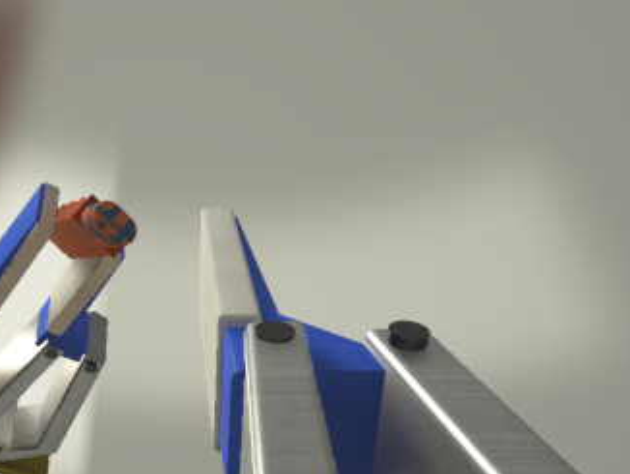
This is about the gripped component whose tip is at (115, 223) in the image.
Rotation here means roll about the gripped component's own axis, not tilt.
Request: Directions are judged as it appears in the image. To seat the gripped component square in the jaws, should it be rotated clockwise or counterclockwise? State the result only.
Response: Counterclockwise

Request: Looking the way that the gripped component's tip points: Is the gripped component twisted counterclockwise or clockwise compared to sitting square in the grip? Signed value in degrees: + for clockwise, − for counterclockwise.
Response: -20

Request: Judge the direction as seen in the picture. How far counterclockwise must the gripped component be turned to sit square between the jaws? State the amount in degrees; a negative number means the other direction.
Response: 20

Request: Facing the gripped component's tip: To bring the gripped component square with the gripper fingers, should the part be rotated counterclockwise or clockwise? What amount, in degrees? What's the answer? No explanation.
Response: Counterclockwise, 20 degrees

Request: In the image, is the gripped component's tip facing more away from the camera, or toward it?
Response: Toward
